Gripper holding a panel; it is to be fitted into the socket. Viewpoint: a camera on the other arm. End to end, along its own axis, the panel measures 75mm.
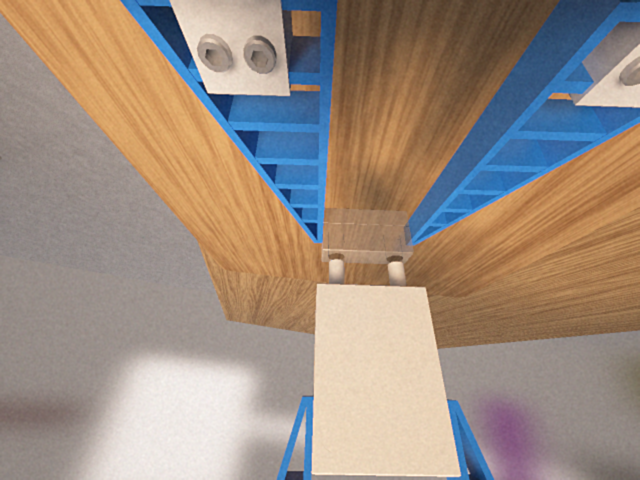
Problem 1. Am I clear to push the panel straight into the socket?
Yes. It's lined up and straight, so guide it straight in.
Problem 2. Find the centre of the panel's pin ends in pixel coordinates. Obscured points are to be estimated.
(365, 262)
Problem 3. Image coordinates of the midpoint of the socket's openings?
(365, 257)
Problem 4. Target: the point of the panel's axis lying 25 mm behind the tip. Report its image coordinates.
(369, 315)
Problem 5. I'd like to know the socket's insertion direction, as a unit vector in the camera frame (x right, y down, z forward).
[0.02, -0.87, 0.49]
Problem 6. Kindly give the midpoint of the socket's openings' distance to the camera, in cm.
12.5 cm
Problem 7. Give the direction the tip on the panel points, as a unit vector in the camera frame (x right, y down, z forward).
[0.02, -0.87, 0.49]
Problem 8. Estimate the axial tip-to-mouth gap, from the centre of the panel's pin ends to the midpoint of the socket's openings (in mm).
3
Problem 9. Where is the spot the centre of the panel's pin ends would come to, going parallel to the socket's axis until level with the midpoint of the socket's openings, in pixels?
(365, 257)
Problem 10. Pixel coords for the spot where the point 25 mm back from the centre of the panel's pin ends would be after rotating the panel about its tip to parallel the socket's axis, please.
(369, 315)
